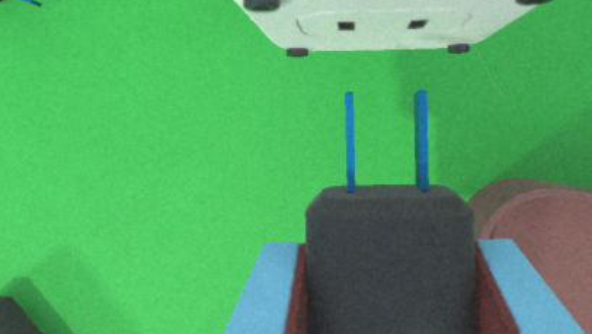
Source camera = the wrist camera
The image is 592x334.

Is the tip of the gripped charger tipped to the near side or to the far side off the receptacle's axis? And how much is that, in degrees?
0.0°

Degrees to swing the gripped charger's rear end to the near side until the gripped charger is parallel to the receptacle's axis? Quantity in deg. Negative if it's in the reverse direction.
0.0

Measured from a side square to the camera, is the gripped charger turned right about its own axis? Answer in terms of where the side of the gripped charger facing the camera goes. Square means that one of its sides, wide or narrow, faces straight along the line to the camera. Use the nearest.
Yes

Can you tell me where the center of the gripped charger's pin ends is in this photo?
(384, 91)

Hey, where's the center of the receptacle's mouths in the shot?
(381, 25)

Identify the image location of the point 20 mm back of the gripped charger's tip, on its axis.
(386, 202)

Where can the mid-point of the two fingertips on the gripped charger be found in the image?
(387, 275)

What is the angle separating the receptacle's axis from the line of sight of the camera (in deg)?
78.9

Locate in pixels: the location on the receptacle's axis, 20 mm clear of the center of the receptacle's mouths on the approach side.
(384, 136)

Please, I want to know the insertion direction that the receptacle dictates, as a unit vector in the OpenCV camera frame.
[-0.02, -1.00, -0.01]

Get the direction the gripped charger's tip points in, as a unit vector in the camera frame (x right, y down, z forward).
[-0.02, -1.00, -0.01]

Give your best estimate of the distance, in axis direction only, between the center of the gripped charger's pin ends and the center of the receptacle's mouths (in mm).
12

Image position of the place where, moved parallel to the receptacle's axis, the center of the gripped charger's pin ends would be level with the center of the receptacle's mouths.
(383, 25)

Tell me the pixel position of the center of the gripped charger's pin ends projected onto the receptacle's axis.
(383, 91)
